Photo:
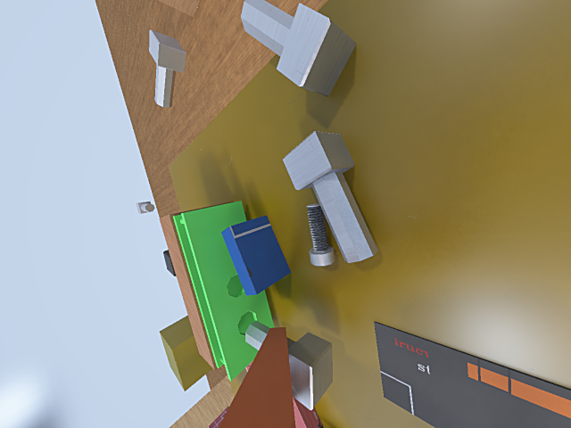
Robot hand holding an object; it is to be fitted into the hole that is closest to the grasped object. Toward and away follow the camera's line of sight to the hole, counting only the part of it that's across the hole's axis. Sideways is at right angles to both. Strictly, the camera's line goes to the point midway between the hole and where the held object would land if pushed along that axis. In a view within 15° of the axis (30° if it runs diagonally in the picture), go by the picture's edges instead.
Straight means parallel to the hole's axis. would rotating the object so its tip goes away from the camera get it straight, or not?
yes
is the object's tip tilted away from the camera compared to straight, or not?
no
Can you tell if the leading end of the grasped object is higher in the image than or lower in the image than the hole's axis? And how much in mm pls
3.8 mm lower
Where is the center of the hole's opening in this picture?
(247, 323)
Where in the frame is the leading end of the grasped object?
(253, 332)
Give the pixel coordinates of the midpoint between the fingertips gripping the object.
(279, 343)
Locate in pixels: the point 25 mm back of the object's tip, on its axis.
(275, 345)
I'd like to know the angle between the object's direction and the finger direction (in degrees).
50
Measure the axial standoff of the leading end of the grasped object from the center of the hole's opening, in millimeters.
10.3
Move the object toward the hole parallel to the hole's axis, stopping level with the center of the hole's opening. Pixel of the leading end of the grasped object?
(246, 328)
